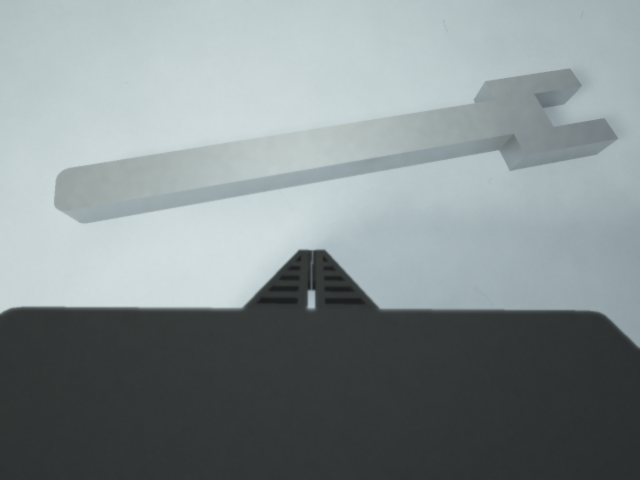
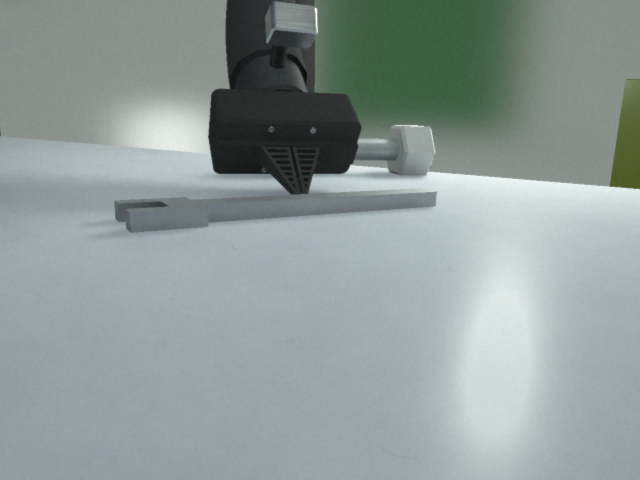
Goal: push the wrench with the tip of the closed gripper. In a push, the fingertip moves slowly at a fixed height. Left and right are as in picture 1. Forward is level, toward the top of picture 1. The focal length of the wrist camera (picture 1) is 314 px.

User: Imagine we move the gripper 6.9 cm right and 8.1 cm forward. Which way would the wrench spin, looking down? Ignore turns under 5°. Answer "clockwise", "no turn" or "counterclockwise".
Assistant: counterclockwise
